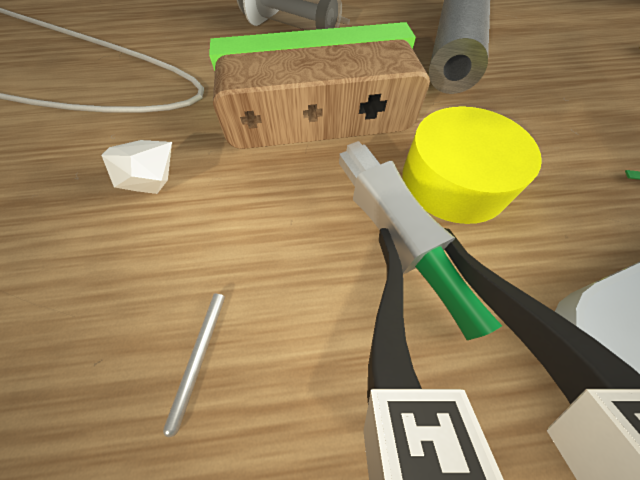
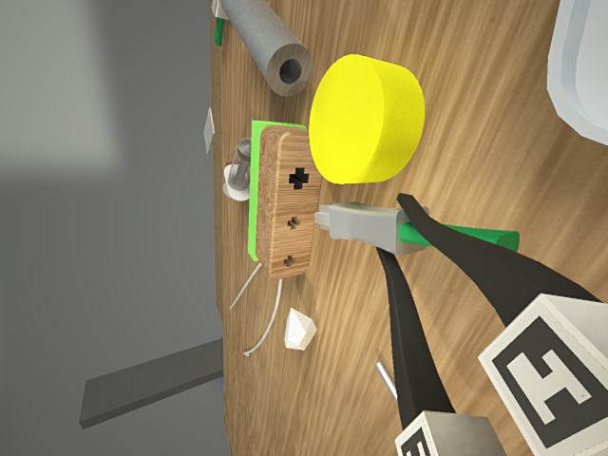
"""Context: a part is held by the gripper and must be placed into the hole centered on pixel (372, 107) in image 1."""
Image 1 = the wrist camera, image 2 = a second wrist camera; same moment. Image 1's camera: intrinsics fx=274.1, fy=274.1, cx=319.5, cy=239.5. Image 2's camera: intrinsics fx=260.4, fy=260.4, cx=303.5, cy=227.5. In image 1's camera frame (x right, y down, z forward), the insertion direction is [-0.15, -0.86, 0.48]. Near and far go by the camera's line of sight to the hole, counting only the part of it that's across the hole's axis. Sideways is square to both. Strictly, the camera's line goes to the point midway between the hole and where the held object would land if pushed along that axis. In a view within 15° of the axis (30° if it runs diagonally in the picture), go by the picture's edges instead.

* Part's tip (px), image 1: (351, 153)
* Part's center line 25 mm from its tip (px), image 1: (379, 192)
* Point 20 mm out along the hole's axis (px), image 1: (383, 134)
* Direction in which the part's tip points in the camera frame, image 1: [-0.45, -0.80, 0.41]
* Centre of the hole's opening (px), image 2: (299, 178)
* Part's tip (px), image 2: (323, 216)
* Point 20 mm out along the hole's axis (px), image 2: (315, 188)
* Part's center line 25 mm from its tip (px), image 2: (353, 221)
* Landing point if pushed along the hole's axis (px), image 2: (303, 201)
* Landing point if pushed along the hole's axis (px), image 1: (341, 120)
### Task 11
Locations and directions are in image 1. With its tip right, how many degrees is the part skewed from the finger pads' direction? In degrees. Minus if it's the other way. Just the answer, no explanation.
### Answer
-26
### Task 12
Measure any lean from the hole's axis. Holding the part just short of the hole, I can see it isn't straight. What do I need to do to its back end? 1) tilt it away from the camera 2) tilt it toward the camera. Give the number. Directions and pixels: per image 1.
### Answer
2
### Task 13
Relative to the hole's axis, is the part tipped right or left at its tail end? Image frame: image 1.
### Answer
Right
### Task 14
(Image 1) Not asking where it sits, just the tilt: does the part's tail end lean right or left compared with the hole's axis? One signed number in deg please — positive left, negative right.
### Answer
-16
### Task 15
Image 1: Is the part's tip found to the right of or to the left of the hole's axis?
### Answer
Left
